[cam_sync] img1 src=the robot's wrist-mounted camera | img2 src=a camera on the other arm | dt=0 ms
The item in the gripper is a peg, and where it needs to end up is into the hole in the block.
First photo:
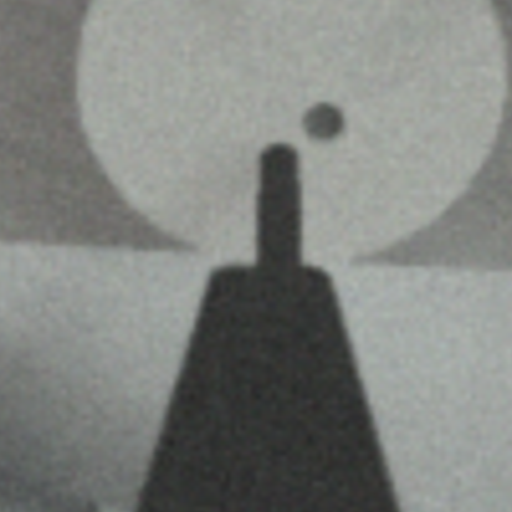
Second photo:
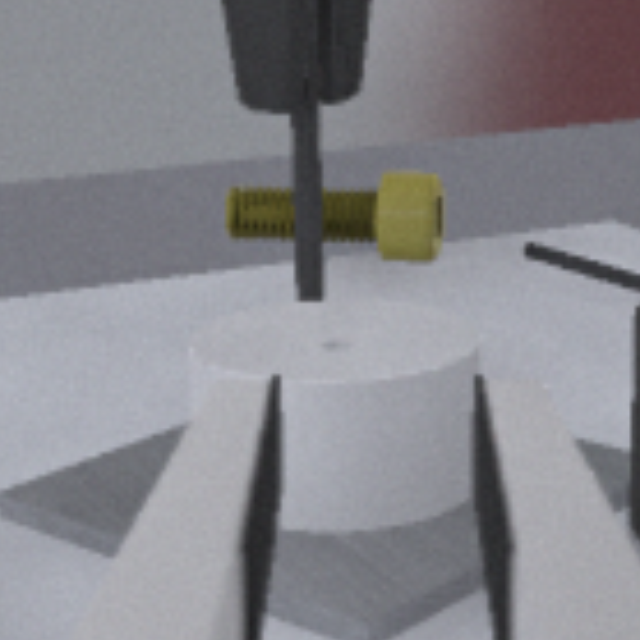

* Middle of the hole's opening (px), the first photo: [323, 123]
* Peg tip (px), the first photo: [279, 161]
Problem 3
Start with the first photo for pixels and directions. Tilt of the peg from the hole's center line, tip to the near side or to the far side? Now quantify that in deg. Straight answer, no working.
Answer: 0 deg
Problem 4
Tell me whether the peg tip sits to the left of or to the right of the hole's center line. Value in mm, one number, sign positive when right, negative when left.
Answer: -5.4
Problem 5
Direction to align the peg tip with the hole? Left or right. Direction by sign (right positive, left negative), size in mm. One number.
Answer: 5.4
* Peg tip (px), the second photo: [310, 298]
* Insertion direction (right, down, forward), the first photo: [-0.04, -0.55, 0.83]
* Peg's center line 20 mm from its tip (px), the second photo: [307, 186]
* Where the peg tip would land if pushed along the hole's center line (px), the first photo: [279, 127]
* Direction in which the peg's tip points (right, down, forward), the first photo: [-0.04, -0.55, 0.83]
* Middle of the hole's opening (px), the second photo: [338, 345]
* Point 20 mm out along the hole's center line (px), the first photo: [328, 215]
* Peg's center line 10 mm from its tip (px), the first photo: [279, 208]
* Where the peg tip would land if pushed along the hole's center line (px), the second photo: [311, 341]
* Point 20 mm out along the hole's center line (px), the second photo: [335, 233]
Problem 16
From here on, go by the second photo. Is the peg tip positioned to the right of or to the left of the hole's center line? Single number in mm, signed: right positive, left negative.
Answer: -4.6
